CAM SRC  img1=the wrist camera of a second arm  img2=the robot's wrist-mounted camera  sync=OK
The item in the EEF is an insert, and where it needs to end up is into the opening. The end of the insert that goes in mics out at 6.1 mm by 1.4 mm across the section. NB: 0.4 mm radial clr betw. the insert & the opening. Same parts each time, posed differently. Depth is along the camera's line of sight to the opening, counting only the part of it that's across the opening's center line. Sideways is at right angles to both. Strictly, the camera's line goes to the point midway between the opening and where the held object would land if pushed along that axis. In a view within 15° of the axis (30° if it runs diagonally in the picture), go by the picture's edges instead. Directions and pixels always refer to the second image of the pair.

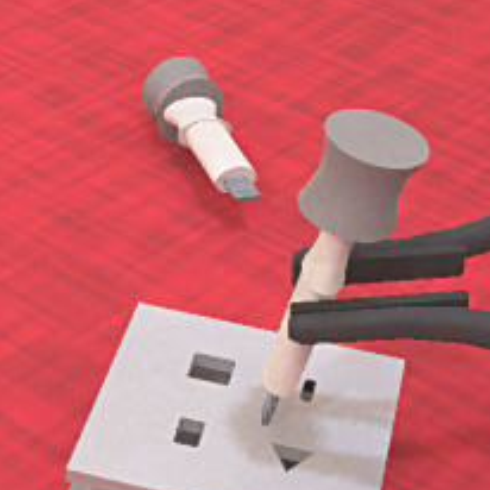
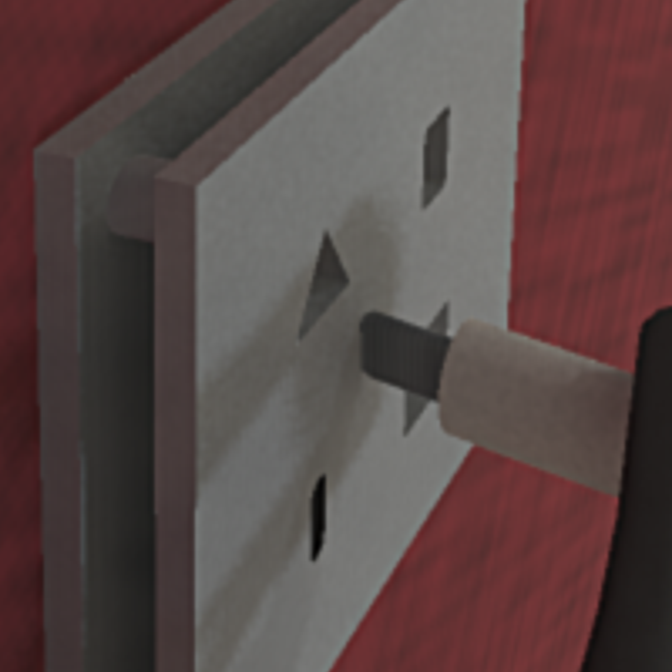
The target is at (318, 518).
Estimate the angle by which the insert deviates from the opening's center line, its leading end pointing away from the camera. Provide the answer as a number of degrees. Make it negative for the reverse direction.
3

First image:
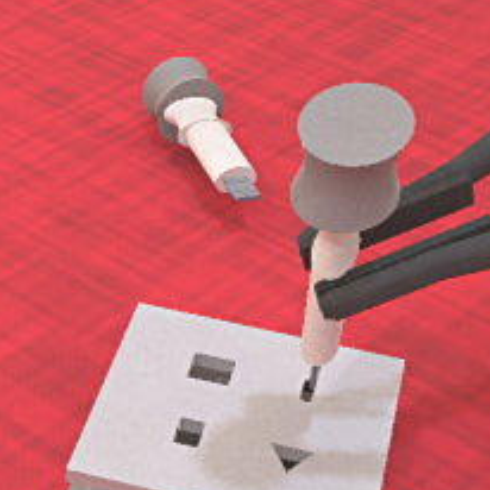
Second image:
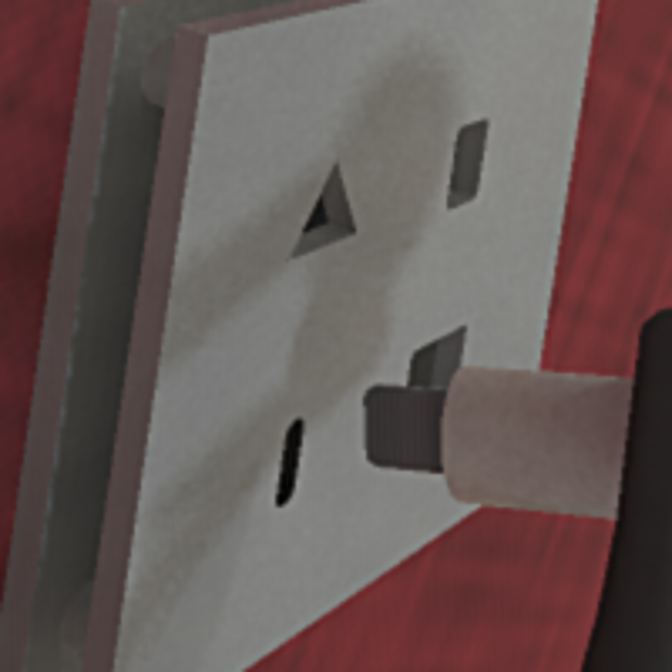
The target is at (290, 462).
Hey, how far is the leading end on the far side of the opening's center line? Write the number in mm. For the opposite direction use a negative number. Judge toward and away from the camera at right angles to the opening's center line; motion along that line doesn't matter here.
-3.4
